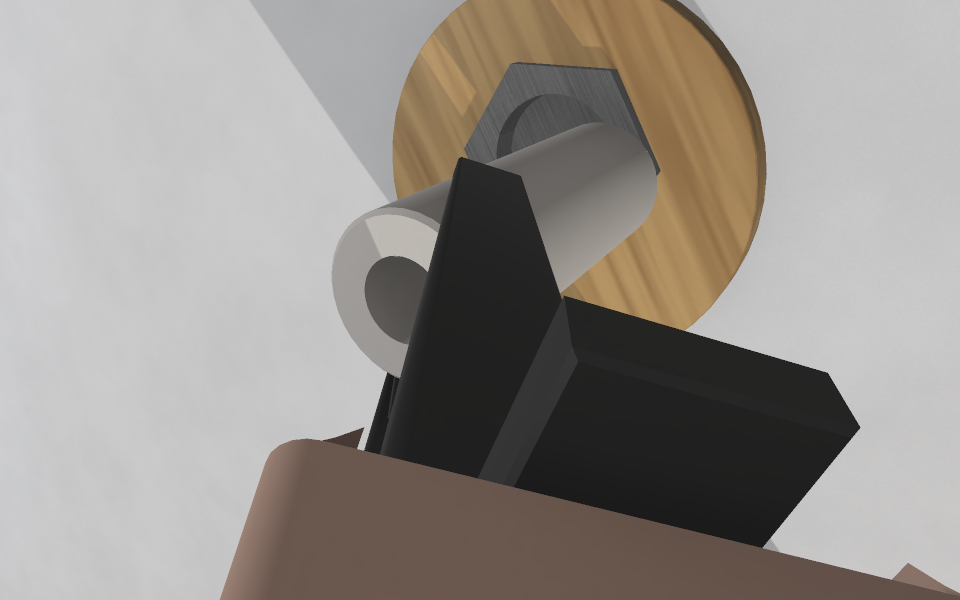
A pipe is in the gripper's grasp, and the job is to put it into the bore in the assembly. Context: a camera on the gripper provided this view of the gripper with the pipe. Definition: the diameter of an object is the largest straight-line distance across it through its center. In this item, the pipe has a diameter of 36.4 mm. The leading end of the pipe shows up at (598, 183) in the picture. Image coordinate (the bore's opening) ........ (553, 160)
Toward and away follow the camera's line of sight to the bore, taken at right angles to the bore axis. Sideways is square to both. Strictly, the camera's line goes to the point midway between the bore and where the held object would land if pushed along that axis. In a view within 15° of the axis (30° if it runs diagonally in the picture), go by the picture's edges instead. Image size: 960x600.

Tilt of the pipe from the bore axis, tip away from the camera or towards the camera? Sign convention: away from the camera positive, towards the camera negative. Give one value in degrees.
0
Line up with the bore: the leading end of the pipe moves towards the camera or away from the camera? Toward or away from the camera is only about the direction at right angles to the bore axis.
away
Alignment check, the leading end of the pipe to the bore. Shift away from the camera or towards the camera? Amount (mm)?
away, 10.6 mm
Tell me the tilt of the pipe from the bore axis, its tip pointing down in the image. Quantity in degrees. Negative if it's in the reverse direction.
0
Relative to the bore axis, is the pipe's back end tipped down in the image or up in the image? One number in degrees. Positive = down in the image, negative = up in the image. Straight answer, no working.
0
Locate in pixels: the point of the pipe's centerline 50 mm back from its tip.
(527, 225)
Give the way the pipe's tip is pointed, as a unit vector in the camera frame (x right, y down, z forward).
[0.48, -0.34, 0.81]
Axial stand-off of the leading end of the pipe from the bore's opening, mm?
1.3 mm
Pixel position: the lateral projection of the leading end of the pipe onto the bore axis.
(552, 161)
